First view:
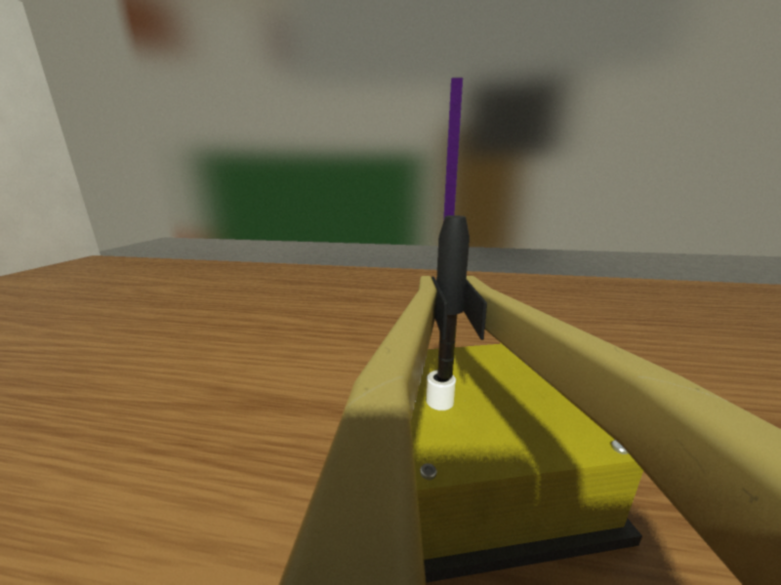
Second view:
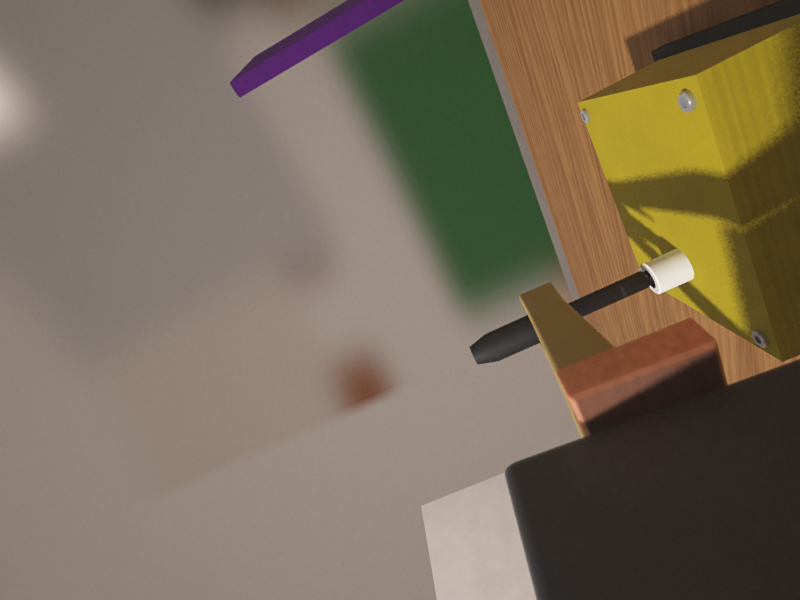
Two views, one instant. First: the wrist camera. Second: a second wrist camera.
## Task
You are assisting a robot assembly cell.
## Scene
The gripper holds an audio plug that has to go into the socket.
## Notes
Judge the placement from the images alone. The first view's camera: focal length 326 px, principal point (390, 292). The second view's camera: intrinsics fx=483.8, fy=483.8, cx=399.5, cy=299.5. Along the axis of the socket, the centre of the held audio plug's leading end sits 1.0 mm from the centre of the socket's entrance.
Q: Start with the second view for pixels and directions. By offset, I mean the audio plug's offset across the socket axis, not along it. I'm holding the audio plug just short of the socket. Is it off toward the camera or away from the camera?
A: It's off toward the camera.

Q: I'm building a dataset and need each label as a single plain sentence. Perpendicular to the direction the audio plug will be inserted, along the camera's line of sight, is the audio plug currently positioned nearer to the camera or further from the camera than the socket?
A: It is positioned nearer to the camera.
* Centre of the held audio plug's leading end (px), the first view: (444, 376)
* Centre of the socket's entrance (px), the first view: (441, 377)
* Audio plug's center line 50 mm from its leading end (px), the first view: (452, 257)
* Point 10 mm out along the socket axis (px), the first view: (442, 356)
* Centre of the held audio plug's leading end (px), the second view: (646, 278)
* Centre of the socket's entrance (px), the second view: (649, 279)
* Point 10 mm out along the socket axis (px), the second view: (621, 291)
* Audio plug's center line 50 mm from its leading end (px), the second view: (510, 339)
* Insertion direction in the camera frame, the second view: [0.89, -0.43, -0.16]
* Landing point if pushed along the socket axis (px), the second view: (649, 276)
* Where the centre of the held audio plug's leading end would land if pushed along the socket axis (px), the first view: (444, 378)
